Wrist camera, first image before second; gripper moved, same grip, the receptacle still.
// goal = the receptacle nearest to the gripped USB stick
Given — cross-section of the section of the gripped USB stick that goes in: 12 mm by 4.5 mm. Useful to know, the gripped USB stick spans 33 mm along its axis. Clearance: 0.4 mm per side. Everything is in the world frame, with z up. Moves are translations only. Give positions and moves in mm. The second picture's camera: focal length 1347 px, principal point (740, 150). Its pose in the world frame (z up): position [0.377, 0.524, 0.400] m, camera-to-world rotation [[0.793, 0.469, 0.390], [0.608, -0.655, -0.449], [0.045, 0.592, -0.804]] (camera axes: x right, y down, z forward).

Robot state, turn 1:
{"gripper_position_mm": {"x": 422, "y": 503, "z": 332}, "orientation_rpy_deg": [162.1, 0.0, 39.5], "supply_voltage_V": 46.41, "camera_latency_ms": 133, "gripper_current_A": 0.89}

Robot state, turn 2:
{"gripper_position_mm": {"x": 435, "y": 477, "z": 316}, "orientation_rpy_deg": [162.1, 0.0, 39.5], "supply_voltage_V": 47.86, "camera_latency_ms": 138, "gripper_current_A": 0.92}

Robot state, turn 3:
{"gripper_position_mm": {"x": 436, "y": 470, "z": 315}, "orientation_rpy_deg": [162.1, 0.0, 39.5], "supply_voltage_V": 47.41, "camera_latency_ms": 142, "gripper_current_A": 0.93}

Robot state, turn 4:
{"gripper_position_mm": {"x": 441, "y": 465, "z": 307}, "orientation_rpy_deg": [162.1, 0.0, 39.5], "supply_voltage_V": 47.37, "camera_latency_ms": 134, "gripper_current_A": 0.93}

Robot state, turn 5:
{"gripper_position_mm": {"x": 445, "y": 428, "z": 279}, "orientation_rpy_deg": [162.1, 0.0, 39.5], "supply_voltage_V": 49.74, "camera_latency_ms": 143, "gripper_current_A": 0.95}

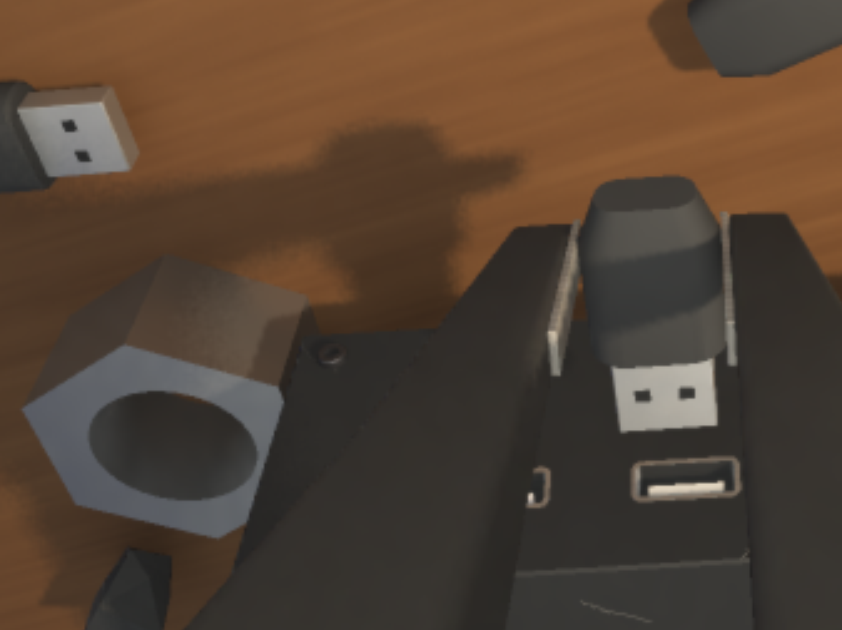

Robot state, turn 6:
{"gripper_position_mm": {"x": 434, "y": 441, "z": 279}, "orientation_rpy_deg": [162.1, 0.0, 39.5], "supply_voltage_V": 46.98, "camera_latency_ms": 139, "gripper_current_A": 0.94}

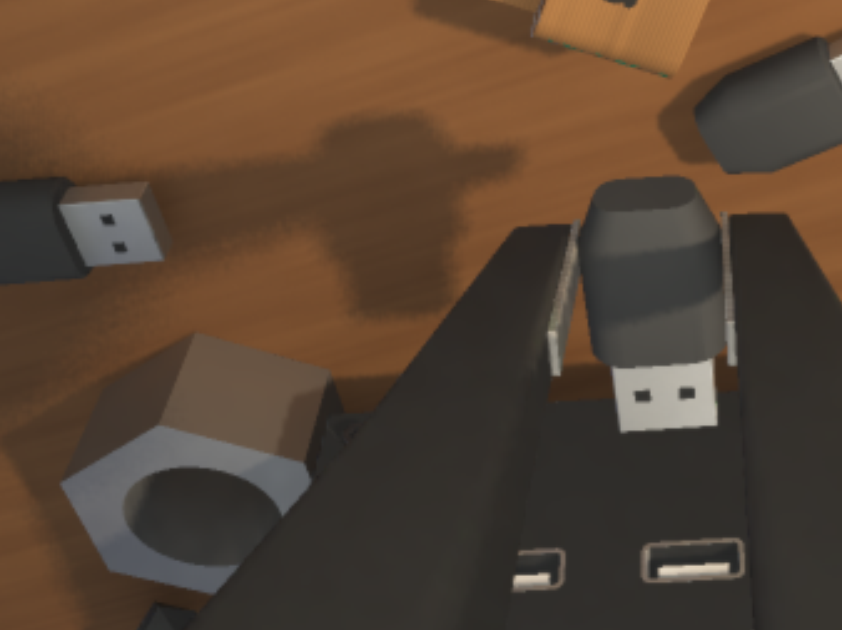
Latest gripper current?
0.94 A
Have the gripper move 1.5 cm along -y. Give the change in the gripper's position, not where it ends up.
{"x": 0, "y": -15, "z": 0}
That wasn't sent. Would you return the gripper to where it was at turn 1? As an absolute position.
{"x": 422, "y": 503, "z": 332}
